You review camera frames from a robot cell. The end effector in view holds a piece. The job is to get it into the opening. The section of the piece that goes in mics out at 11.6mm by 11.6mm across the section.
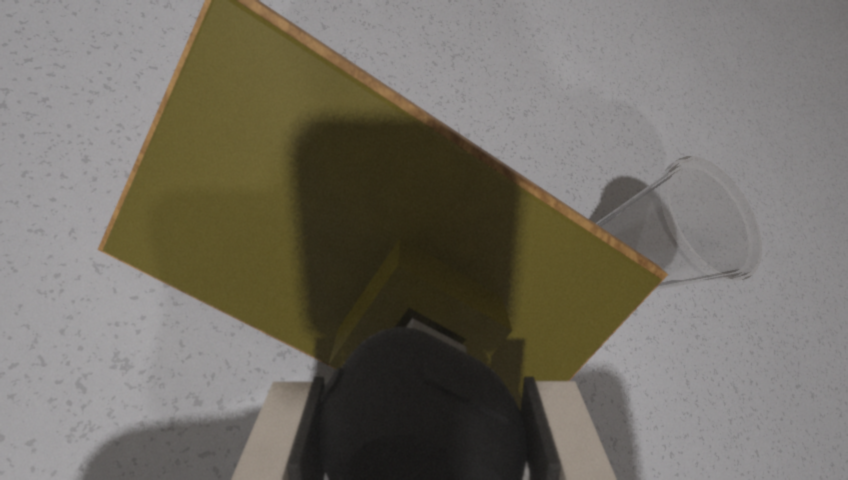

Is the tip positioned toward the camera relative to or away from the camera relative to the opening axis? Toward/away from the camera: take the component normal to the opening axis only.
toward
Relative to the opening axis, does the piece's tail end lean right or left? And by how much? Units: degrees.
left, 0.2°
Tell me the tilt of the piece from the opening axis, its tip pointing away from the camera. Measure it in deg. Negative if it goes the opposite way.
+0.1
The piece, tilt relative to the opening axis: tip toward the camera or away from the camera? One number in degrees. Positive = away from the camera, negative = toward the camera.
+0.1
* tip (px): (422, 353)
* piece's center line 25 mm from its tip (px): (424, 459)
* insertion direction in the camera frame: [-0.01, -0.39, 0.92]
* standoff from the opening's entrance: 4 mm
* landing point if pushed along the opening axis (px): (422, 342)
